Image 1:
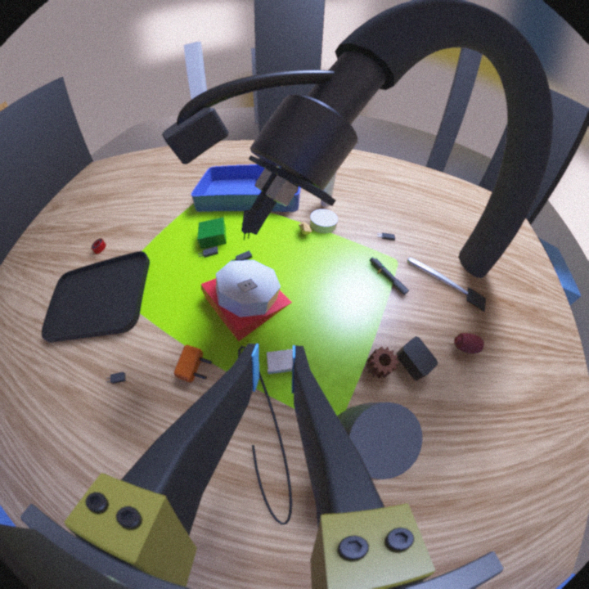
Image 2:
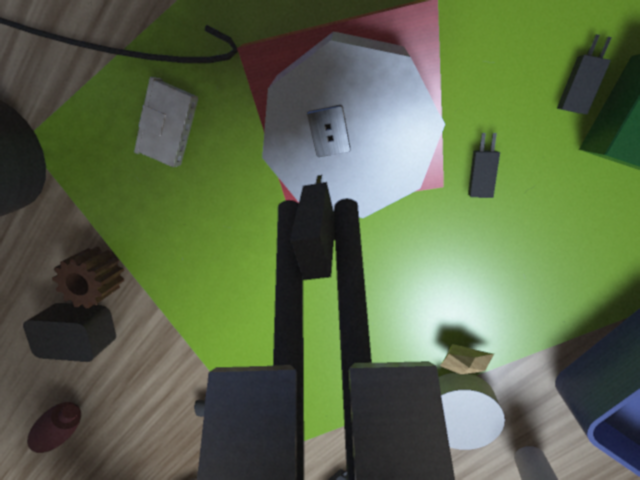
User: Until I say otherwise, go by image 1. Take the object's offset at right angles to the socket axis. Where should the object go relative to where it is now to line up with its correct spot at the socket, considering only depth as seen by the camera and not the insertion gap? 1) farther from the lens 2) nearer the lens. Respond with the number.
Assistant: 1
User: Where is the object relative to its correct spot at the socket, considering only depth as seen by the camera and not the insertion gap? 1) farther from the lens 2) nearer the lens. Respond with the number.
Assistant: 2
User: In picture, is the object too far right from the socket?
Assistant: No
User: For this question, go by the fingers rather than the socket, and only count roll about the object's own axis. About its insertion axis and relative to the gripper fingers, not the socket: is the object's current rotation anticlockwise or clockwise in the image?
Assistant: anticlockwise
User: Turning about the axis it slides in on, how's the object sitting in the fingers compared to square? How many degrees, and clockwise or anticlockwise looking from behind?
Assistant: 11 degrees anticlockwise
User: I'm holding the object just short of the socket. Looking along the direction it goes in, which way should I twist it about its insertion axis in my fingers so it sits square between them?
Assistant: Clockwise
